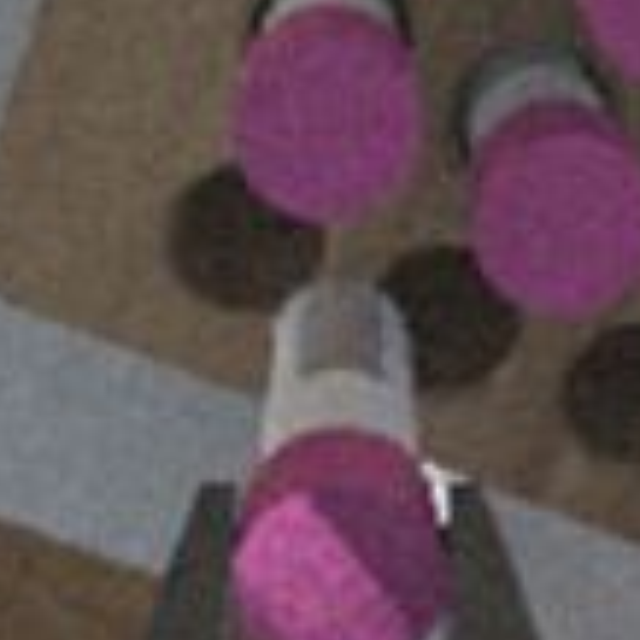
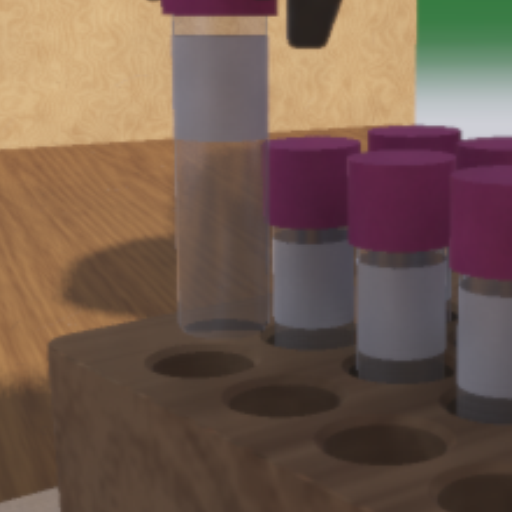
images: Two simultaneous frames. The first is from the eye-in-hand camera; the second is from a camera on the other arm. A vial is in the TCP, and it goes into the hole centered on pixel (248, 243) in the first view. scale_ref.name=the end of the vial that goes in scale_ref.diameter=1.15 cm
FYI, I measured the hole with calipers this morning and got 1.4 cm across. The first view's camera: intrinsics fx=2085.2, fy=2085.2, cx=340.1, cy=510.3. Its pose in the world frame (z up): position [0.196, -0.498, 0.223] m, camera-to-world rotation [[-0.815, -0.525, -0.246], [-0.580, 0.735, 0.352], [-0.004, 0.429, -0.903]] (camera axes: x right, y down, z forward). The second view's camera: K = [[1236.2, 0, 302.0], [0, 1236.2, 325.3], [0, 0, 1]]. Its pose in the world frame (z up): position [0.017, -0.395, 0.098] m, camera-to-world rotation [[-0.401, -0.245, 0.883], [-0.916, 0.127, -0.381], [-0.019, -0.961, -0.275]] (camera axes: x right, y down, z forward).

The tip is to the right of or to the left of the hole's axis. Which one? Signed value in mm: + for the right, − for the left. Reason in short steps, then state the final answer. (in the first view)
Tip at (340, 340), hole at (248, 243)
Gap along the axis ≈ 7.1 mm
Pushed straight in, it lands at (340, 312)
Its miss has a component of 97.4 px to the right
Scale that way ≈ 11.3 px/mm
Offset = 97.4 / 11.3 = 8.6 mm
Answer: 8.6
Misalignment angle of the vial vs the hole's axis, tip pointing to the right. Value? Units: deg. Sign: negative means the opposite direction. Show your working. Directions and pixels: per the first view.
Tip at (340, 340)
30 mm back along its center line: (340, 472)
If it were straight, that would be at (338, 486)
The difference has a component of 0.5 px to the right
At about 13.69 px/mm, that's 0.5 / 13.69 = 0.0 mm
Its rear end leans asin(0.0 / 30) = 0° that way
Answer: 0
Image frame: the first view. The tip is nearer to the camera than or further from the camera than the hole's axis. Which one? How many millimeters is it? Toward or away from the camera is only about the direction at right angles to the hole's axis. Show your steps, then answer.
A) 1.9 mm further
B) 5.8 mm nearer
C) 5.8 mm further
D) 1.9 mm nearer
The first view: tip at (340, 340), hole at (248, 243)
The second view: tip at (223, 328), hole at (202, 359)
Let g be the gap along the axis, d the offset away from the first view's camera, and s the offset to the right in the first view
s ≈ 8.6 mm
In the first view it looks 7.1 mm out along the axis: 0.31 g + 0.95 d - 0.07 s = 7.1
In the second view it looks 3.8 mm out along the axis: 0.95 g - 0.23 d - 0.19 s = 3.8
Solving: g = 7.1 mm, d = 5.8 mm
Answer: C
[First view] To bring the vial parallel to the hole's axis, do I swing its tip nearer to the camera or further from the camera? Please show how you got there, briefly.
Tip at (340, 340)
30 mm back along its center line: (340, 472)
If it were straight, that would be at (338, 486)
The difference has a component of 14.1 px nearer to the camera
At about 12.46 px/mm, that's 14.1 / 12.46 = 1.1 mm
Its rear end leans asin(1.1 / 30) = 2° that way, so its tip points further from the camera
Answer: Nearer
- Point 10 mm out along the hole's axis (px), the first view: (242, 280)
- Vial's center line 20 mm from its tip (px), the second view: (221, 170)
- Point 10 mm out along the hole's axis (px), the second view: (199, 288)
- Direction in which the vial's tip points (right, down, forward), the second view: [0.00, 0.97, 0.25]
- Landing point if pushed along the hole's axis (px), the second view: (225, 381)
